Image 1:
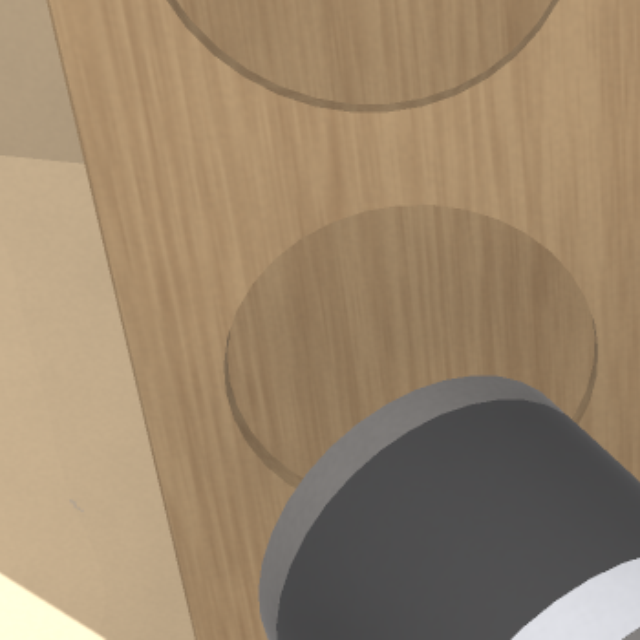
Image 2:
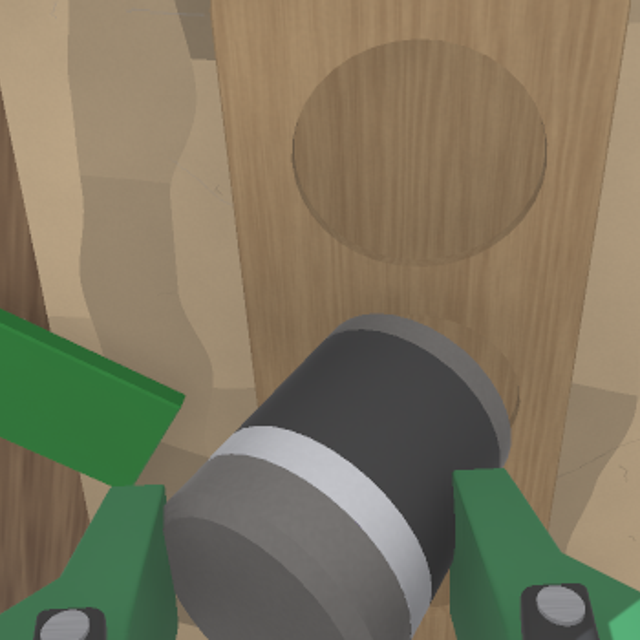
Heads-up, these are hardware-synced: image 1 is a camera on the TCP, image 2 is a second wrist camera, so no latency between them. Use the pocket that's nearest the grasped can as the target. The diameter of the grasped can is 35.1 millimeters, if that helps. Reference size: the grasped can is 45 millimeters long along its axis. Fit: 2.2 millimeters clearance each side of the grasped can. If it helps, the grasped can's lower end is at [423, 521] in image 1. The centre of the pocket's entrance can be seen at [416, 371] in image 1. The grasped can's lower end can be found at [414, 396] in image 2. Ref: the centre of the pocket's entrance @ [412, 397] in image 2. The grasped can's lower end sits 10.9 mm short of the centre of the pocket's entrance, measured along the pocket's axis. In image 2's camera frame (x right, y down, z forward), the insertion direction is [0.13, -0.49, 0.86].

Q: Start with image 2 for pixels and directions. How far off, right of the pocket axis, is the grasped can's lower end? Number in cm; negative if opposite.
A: 0.0
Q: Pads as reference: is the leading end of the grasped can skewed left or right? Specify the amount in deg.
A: 35° right
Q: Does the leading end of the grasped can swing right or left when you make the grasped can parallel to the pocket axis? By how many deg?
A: 26° left
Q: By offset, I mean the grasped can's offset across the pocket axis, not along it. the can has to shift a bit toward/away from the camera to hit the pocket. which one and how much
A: away, 11 mm
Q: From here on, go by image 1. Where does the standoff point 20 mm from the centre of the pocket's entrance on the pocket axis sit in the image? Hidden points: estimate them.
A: [417, 497]
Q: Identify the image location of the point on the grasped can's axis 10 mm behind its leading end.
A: [470, 583]
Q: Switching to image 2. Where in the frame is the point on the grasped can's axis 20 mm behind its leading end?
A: [355, 477]
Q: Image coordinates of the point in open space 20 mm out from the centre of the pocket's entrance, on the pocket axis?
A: [411, 484]
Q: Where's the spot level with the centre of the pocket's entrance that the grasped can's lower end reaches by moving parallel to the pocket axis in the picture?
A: [415, 353]
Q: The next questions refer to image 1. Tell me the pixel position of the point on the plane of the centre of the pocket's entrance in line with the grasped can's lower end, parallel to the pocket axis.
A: [422, 453]
